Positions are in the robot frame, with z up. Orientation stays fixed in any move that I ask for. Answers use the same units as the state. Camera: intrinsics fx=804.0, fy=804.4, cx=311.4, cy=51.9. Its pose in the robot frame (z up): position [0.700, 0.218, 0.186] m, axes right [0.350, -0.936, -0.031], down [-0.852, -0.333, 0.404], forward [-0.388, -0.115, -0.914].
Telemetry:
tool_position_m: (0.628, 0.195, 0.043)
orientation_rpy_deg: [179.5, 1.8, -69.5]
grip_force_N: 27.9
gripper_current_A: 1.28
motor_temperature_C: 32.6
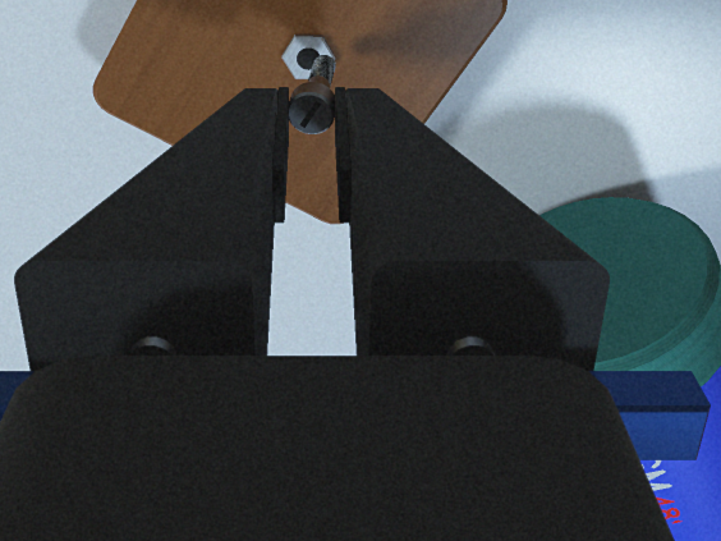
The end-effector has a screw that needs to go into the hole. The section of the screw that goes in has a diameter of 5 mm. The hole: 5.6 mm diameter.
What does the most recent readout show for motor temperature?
32.6 C

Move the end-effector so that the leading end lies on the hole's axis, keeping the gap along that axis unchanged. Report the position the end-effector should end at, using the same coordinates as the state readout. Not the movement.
(0.625, 0.198, 0.043)

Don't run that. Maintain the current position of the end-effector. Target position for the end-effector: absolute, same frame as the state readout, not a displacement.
(0.628, 0.195, 0.043)
